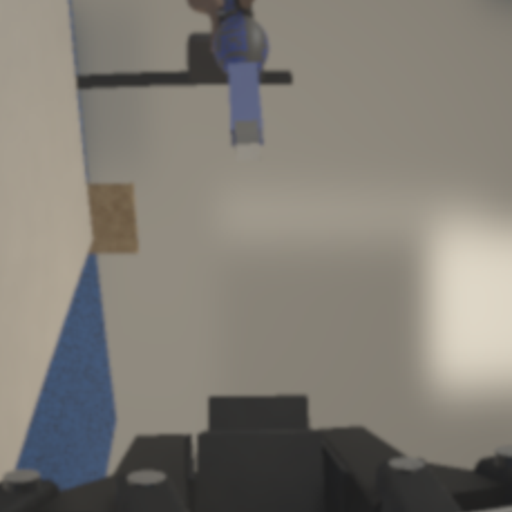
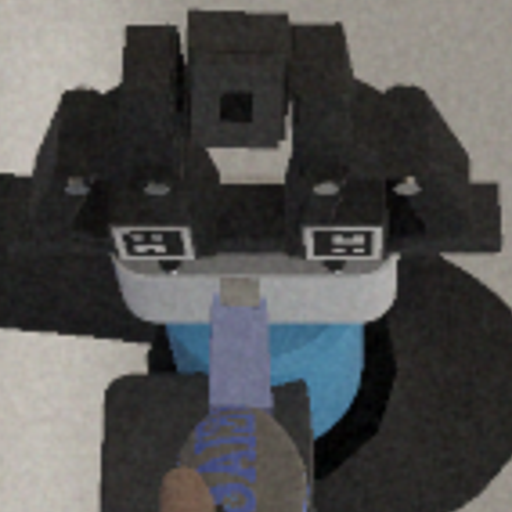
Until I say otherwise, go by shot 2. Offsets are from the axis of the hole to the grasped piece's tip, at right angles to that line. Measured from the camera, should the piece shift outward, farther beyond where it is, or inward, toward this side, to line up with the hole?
Inward

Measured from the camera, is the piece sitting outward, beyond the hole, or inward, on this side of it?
Outward

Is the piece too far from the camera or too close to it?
Too far from the camera, by 1.5 mm.

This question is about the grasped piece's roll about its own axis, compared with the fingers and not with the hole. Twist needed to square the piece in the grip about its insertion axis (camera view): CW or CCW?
CCW

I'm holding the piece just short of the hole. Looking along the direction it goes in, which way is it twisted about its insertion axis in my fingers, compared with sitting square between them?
Clockwise

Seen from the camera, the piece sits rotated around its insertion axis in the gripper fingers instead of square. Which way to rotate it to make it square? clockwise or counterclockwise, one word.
counterclockwise
